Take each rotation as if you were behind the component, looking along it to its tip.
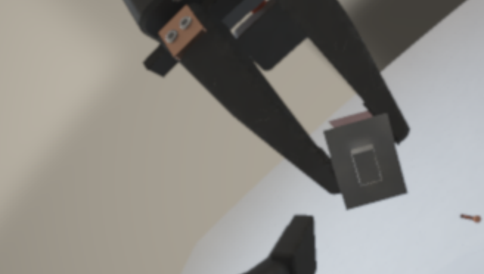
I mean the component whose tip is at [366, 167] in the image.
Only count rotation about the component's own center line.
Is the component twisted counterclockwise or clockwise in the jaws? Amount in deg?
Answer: Counterclockwise, 26°
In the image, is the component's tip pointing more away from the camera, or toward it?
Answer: Toward
